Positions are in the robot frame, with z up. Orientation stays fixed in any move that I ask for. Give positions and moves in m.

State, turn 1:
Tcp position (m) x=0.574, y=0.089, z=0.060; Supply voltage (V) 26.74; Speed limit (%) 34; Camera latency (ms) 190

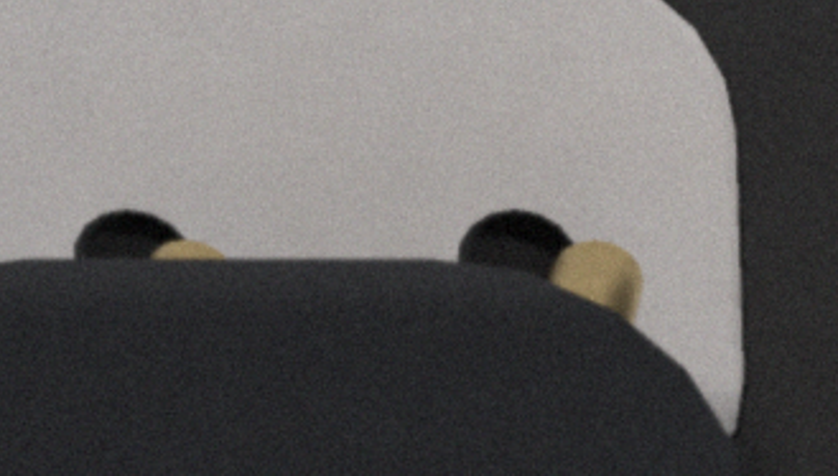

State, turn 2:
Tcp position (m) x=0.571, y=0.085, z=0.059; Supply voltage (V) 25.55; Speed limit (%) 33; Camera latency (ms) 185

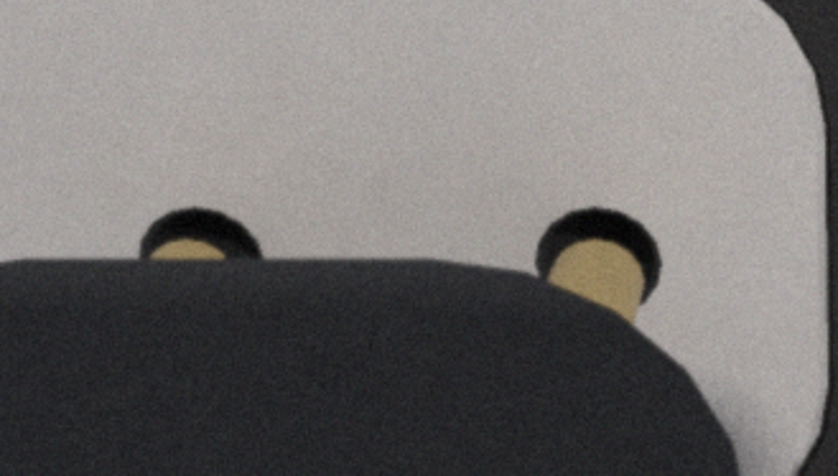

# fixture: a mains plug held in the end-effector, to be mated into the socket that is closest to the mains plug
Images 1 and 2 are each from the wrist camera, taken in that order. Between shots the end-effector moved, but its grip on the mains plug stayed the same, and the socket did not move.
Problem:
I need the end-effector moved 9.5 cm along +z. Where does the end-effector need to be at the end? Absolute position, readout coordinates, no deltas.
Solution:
x=0.571, y=0.085, z=0.154
